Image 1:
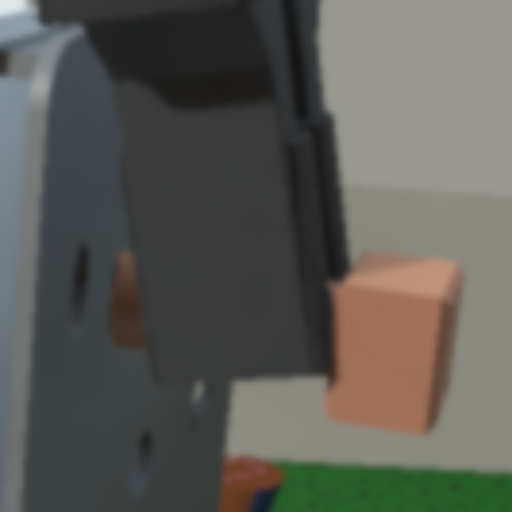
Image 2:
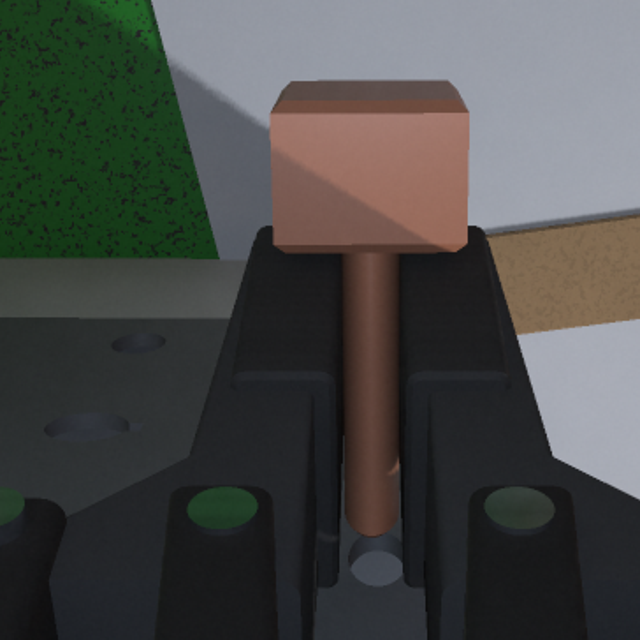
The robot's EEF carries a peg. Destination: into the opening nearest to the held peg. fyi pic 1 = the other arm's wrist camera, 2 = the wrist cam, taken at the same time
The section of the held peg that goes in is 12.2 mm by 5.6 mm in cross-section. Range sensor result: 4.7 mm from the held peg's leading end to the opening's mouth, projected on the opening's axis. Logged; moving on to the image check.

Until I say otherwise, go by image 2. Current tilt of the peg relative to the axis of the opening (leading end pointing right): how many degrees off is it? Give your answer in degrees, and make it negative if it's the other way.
0.4
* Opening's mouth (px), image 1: (79, 290)
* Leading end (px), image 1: (116, 298)
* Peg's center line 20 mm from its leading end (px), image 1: (270, 321)
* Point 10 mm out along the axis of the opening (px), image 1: (155, 302)
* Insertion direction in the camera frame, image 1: [-0.96, -0.17, 0.20]
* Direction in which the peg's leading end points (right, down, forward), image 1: [-0.97, -0.15, 0.20]
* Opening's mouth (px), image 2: (377, 557)
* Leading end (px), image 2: (372, 513)
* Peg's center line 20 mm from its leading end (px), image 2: (370, 324)
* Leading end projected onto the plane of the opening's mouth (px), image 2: (371, 555)
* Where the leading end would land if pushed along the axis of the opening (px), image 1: (81, 292)
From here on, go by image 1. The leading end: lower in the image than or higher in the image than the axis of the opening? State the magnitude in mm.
0.3 mm lower
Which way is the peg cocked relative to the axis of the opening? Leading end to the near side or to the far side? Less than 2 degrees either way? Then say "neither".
neither
